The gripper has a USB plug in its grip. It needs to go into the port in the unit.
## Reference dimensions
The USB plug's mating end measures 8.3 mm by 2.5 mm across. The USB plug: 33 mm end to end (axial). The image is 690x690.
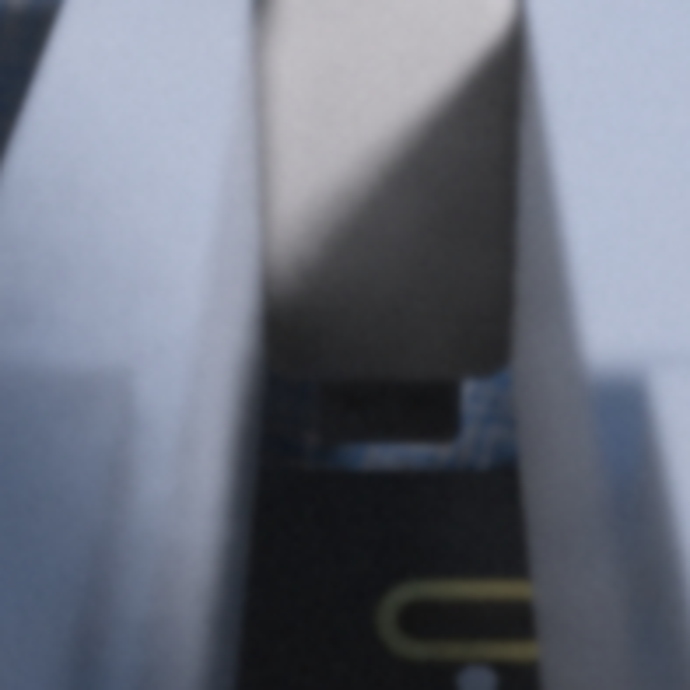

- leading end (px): [388, 431]
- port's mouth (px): [473, 620]
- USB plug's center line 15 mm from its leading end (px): [388, 209]
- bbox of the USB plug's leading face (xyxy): [315, 414, 461, 448]
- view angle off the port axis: 41°
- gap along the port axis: 10 mm
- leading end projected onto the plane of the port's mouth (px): [388, 571]
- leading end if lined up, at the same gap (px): [476, 477]
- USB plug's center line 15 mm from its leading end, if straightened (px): [388, 206]

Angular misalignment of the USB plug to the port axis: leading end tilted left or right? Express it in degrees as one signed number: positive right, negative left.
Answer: 0

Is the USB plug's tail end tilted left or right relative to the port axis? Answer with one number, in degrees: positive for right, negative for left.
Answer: 0

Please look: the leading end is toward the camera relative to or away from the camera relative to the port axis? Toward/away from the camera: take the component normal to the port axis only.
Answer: away

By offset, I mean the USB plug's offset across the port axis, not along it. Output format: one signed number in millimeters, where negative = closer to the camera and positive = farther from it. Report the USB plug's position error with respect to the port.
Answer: 3
